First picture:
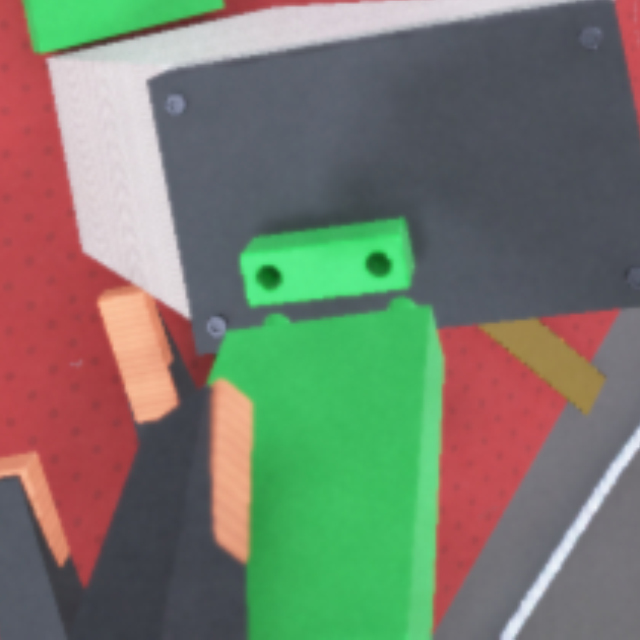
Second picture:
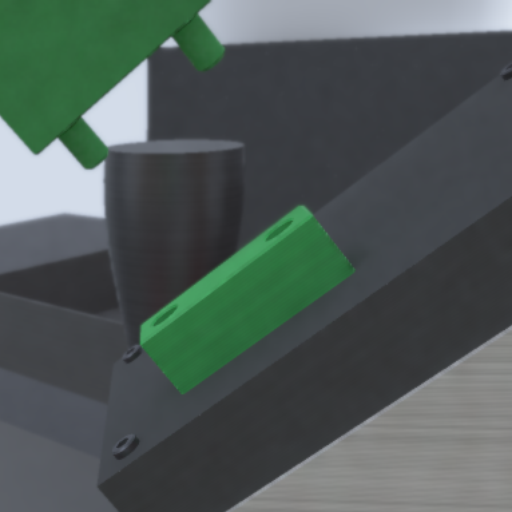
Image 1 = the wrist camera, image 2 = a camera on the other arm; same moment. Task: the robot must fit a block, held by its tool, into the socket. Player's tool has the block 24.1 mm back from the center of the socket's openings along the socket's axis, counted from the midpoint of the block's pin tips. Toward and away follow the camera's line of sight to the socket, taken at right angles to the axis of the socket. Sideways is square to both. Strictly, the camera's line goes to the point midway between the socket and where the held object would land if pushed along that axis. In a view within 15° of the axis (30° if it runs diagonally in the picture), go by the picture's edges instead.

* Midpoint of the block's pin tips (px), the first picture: (339,316)
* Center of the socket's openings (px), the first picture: (322,271)
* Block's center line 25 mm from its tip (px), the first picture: (317,419)
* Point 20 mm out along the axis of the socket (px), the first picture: (302,313)
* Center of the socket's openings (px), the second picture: (219,273)
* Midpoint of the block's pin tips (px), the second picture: (155,113)
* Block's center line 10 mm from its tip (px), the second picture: (110,58)
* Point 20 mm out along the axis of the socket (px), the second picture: (134,168)
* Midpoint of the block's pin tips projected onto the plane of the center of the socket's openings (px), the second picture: (258,243)
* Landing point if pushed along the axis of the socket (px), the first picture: (359,265)
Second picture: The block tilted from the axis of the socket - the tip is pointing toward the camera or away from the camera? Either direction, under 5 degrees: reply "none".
Away
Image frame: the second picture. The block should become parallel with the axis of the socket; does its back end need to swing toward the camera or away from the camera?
Away
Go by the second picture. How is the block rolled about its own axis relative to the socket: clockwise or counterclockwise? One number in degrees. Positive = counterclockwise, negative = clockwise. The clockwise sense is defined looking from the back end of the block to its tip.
1
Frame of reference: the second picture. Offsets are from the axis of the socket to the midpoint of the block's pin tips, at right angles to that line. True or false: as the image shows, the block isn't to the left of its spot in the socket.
True
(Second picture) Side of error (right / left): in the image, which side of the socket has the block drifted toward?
Right
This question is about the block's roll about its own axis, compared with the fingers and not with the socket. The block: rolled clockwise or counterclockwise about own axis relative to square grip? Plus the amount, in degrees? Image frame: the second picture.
26 degrees clockwise
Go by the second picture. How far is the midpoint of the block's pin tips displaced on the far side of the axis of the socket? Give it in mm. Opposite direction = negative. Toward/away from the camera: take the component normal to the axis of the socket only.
-0.2
